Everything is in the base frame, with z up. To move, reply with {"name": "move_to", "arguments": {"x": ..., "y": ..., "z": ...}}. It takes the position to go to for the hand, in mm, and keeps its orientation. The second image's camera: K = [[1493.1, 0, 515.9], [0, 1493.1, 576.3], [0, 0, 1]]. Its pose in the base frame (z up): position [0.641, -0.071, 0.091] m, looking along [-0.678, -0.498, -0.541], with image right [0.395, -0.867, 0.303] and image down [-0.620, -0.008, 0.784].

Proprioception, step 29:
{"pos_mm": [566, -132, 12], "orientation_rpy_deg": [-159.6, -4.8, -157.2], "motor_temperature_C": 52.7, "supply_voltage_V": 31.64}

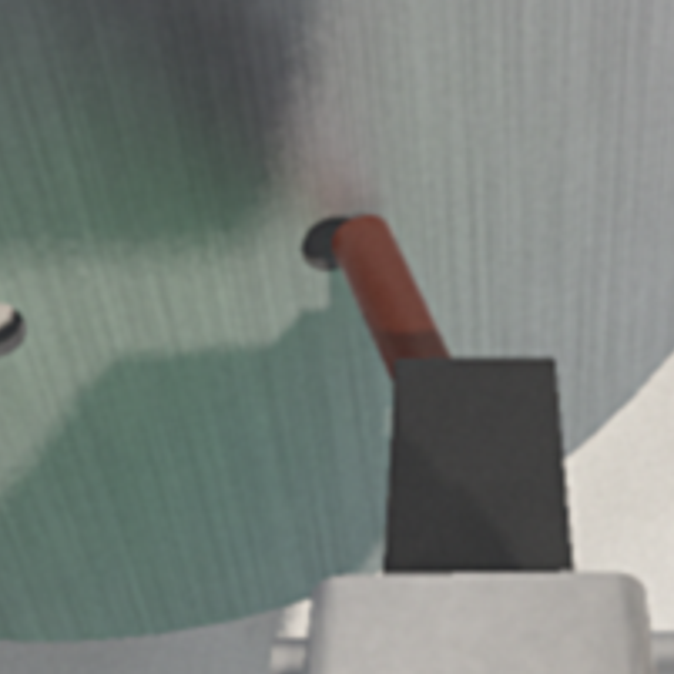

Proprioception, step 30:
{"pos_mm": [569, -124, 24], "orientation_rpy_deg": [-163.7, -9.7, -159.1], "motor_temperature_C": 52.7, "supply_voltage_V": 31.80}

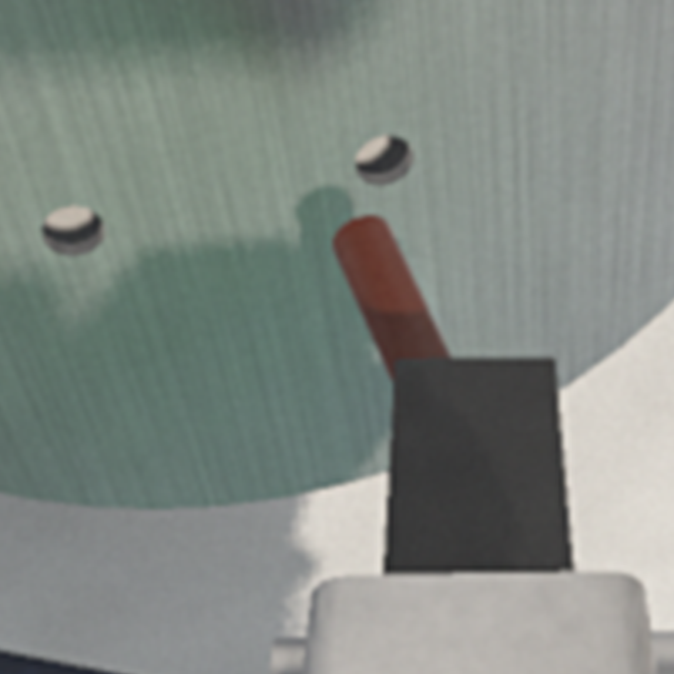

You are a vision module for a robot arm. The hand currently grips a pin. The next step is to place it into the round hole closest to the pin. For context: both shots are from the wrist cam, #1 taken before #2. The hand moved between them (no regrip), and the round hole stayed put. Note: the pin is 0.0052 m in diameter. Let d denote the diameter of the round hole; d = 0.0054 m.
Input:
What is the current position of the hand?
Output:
[569, -124, 24]

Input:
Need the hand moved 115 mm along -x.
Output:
{"name": "move_to", "arguments": {"x": 454, "y": -124, "z": 24}}

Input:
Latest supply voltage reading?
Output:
31.80 V
